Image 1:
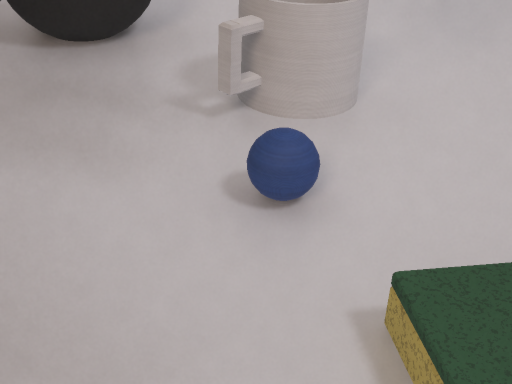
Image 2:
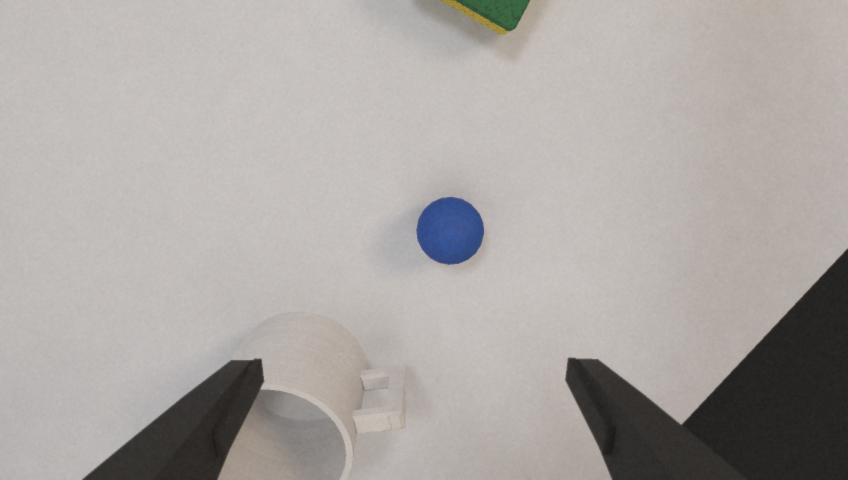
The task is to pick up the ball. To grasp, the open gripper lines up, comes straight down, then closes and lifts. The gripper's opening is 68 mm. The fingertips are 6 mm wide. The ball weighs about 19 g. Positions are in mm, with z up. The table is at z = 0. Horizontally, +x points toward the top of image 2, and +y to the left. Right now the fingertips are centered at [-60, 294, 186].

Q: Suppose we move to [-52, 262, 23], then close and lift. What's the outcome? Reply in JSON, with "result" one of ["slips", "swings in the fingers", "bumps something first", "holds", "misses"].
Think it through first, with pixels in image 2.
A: Open fingertips: [411, 183] and [534, 183]
Their height above the table: 23 mm
Way in: clear.
Between the pads: nothing. They close 7 mm to the side of it.
Answer: {"result": "misses"}
